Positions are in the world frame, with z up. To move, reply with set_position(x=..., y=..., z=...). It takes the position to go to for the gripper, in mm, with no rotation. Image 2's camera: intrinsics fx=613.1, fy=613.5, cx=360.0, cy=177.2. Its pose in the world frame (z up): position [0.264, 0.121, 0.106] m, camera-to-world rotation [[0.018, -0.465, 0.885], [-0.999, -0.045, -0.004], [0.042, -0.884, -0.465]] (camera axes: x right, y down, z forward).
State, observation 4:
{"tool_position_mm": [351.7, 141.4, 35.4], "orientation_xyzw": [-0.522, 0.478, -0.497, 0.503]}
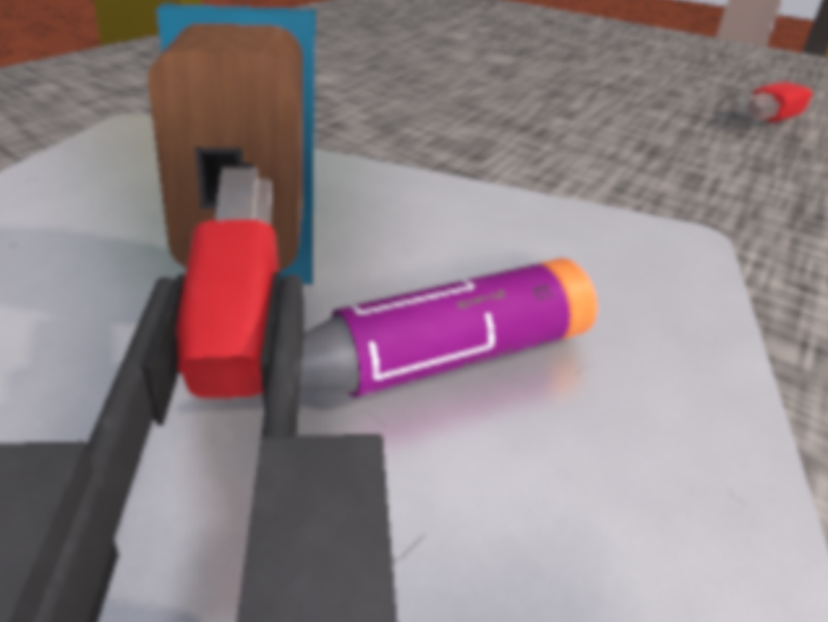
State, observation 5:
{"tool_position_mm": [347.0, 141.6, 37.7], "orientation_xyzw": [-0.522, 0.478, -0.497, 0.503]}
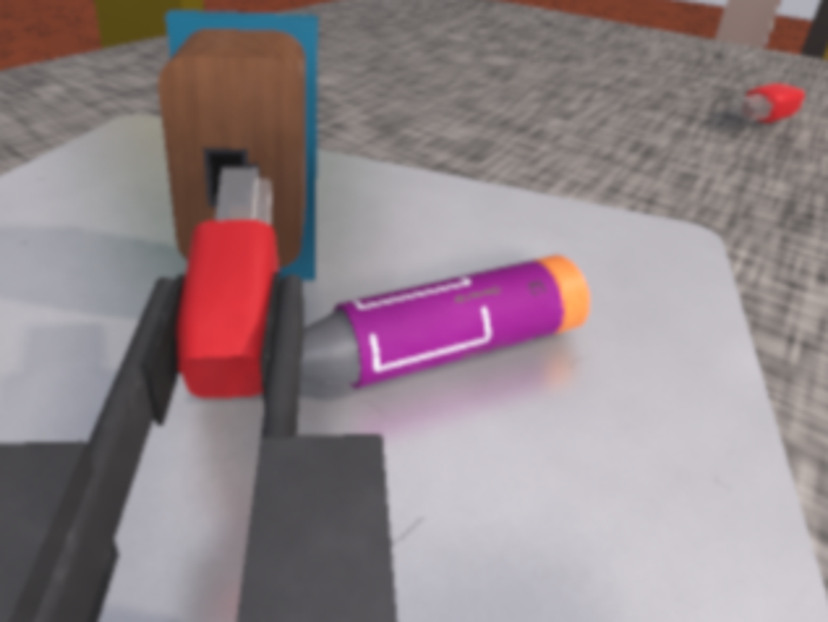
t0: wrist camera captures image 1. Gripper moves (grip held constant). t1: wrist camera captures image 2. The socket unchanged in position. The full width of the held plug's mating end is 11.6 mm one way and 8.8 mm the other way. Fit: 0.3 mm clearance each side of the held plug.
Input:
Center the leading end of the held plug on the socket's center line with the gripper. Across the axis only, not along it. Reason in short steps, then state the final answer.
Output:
Now at [347.0, 141.6, 37.7]
Move by [-0.2, 4.6, -2.4]
x: 347.0 - 0.2 = 346.8
y: 141.6 + 4.6 = 146.2
z: 37.7 - 2.4 = 35.3
Answer: set_position(x=346.8, y=146.2, z=35.3)
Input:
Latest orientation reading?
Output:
[-0.522, 0.478, -0.497, 0.503]
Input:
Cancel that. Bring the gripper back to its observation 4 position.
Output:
set_position(x=351.7, y=141.4, z=35.4)
